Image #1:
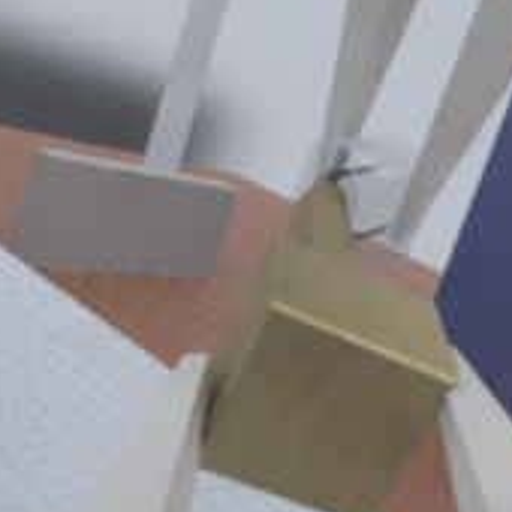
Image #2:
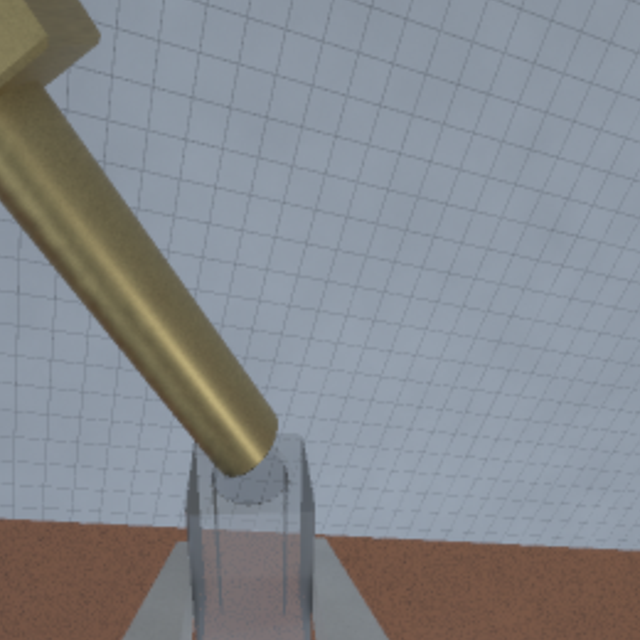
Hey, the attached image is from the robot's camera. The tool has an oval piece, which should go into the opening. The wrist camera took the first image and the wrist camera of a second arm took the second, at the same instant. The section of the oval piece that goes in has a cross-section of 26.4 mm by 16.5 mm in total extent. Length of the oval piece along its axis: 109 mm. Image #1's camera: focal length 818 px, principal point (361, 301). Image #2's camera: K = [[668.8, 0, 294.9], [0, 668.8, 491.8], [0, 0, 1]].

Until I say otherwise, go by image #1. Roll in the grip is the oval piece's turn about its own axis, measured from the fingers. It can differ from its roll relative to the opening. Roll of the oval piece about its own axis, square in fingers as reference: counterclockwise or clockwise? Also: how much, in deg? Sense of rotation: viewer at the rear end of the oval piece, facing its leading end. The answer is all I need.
clockwise, 27 degrees
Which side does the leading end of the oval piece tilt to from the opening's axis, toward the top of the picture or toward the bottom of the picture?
up
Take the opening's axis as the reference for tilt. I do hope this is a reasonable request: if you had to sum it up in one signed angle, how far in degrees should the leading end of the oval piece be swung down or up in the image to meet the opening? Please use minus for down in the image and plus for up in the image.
-19°
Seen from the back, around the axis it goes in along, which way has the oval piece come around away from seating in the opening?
Clockwise
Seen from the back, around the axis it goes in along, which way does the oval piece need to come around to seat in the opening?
Counterclockwise
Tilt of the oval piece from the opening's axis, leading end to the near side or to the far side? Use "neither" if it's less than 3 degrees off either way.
far side
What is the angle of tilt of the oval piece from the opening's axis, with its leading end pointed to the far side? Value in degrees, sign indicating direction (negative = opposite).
27
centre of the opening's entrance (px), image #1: (328, 211)
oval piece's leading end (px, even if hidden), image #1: (315, 221)
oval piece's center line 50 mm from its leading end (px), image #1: (317, 290)
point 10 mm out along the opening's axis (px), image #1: (311, 215)
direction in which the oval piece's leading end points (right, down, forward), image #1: [-0.06, -0.42, 0.90]
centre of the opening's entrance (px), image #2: (249, 470)
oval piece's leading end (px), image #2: (248, 442)
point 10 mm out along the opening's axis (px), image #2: (248, 429)
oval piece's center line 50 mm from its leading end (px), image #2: (99, 245)
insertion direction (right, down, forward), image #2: [-0.01, 0.86, 0.51]
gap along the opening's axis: 5.6 mm
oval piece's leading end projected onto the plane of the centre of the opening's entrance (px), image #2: (248, 464)
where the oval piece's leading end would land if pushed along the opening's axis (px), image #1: (325, 219)
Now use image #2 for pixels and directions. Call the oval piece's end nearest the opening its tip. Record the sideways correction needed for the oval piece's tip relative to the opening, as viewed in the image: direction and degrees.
Left, 32°
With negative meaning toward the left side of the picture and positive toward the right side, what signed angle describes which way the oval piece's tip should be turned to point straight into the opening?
-32°
